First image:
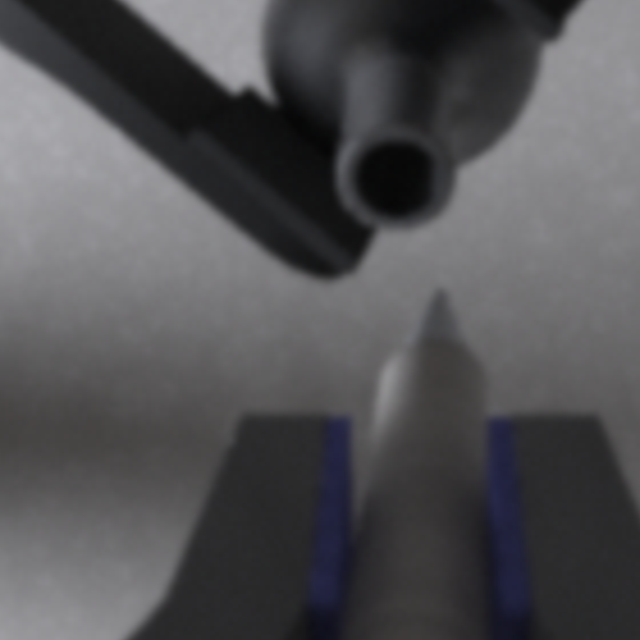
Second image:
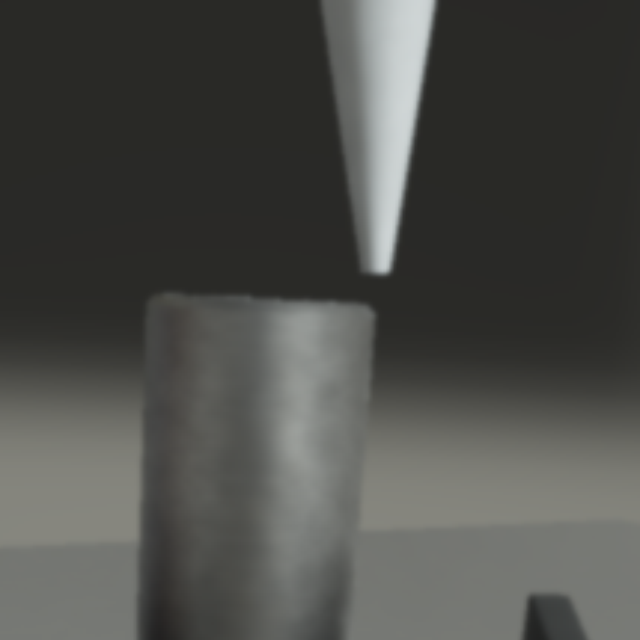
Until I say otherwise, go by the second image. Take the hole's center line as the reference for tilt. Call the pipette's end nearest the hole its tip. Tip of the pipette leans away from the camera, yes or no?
Yes
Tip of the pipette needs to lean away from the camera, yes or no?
No
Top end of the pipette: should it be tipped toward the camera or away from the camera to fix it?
away
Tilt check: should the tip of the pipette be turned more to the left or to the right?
left
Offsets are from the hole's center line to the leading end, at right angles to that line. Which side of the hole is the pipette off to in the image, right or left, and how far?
Right, 5.4 mm
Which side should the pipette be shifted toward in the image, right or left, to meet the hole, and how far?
Left, 5.4 mm
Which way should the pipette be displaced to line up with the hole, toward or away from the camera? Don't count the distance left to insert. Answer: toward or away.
toward
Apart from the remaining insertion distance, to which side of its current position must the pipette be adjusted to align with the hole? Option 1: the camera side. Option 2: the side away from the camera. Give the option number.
1
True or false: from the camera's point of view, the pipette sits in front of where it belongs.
False
